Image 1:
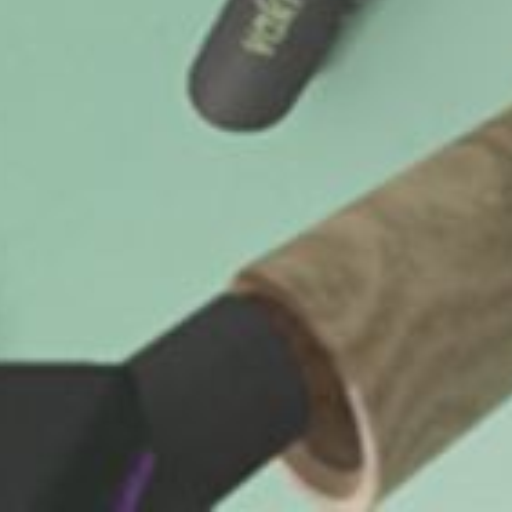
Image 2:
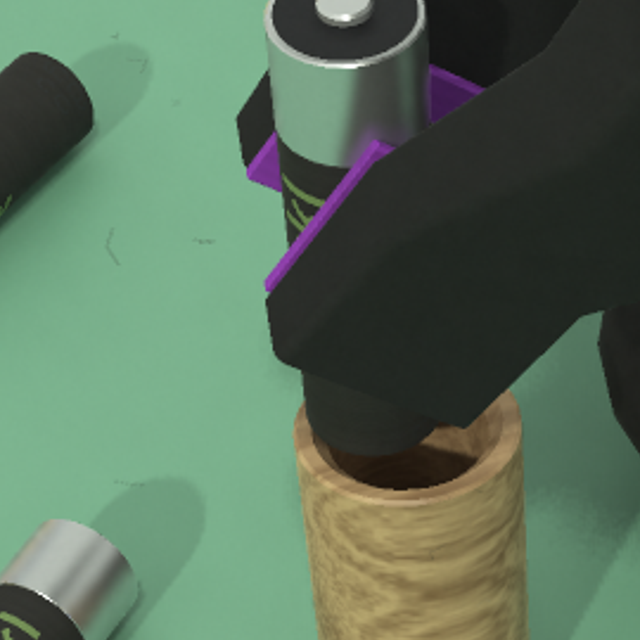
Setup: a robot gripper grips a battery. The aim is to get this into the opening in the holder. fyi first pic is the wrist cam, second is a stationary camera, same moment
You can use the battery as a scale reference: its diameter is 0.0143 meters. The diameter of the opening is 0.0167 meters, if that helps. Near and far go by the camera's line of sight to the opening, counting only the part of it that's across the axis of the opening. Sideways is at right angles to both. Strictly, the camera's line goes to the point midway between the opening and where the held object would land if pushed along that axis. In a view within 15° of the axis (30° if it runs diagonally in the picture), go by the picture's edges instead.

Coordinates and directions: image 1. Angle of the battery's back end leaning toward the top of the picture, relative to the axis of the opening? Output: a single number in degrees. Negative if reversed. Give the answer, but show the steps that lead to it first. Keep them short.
Tip at (265, 361)
10 mm back along its center line: (156, 442)
If it were straight, that would be at (154, 434)
The difference has a component of 7.3 px toward the bottom of the picture
At about 12.44 px/mm, that's 7.3 / 12.44 = 0.6 mm
Its back end leans asin(0.6 / 10) = 3° that way, so its tip points toward the top of the picture
Answer: -3

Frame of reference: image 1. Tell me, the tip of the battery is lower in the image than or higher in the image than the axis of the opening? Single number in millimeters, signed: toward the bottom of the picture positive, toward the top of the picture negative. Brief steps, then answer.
Tip at (265, 361), opening at (294, 395)
Gap along the axis ≈ 0.7 mm
Pushed straight in, it lands at (272, 356)
Its miss has a component of 44.5 px toward the top of the picture
Scale that way ≈ 11.7 px/mm
Offset = 44.5 / 11.7 = 3.8 mm
Answer: -3.8

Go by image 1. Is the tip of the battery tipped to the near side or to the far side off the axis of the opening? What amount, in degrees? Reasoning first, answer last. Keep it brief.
If it were straight, the battery would be seen about 69° from end-on
It's seen about 72° from end-on
Its back end leans 72 - 69 = 3° to the far side, so its tip points to the near side
Answer: 3 deg to the near side
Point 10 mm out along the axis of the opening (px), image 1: (185, 471)
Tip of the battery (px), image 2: (375, 407)
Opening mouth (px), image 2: (407, 423)
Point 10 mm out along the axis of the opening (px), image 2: (401, 349)
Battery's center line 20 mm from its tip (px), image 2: (364, 264)
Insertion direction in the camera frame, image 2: [0.03, 0.67, 0.74]
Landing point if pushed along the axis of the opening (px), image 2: (375, 412)
